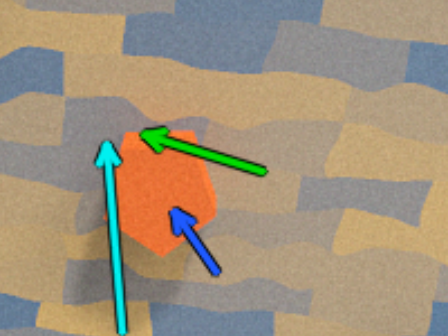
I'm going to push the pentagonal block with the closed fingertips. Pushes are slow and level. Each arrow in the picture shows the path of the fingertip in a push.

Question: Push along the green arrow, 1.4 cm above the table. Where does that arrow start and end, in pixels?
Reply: From [263, 171] to [145, 134]

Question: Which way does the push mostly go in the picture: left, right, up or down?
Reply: left

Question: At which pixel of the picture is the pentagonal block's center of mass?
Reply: [160, 189]

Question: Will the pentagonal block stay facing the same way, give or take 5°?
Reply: No.
